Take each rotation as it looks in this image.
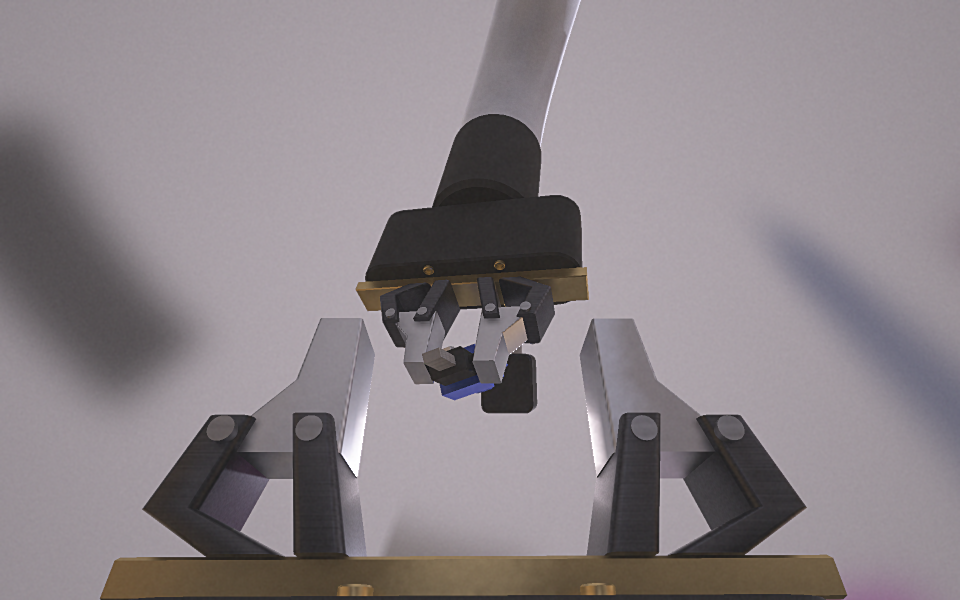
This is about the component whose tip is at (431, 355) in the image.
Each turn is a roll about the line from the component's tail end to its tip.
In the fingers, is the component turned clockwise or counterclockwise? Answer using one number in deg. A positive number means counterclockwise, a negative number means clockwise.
17
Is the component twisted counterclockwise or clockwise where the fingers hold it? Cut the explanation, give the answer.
Counterclockwise
